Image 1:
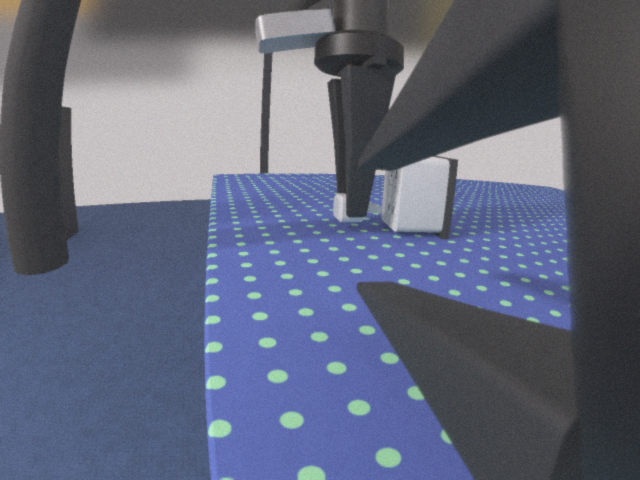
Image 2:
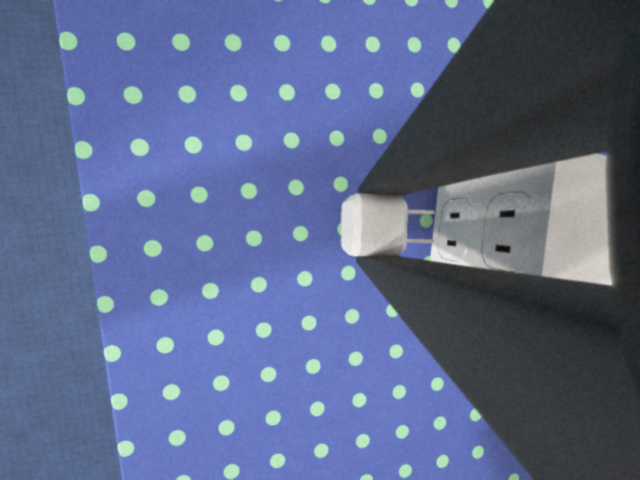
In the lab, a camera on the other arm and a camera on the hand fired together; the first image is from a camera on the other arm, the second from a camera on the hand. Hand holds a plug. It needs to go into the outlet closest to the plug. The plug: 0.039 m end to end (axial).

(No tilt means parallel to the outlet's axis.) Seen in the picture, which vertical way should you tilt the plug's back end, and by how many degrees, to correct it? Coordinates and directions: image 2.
Up, 4°

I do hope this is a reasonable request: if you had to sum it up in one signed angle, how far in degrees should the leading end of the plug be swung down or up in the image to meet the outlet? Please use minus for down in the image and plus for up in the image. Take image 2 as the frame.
-4°

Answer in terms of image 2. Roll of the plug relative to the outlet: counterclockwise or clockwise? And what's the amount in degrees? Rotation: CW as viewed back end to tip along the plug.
counterclockwise, 2°

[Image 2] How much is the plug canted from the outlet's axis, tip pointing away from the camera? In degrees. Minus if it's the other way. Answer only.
0

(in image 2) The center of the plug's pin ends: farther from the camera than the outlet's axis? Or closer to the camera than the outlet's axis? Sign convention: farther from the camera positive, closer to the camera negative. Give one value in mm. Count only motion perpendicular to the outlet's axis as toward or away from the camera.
0.0
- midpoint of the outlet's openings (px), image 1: (390, 208)
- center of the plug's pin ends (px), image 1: (378, 208)
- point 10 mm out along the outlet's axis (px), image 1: (380, 208)
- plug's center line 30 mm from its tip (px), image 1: (346, 207)
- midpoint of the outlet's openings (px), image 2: (453, 229)
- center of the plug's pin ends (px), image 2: (430, 226)
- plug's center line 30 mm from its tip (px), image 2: (367, 225)
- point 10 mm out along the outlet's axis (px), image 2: (433, 227)
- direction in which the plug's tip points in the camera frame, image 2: [0.98, 0.01, 0.20]
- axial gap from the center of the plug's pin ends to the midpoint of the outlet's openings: 11.3 mm
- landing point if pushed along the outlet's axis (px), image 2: (453, 229)
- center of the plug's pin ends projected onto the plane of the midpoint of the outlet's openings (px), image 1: (390, 208)

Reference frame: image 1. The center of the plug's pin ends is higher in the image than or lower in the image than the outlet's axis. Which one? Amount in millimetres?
0.0 mm

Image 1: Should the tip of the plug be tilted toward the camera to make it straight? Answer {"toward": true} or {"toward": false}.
{"toward": true}

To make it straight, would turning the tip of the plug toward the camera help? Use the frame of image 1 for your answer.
Yes
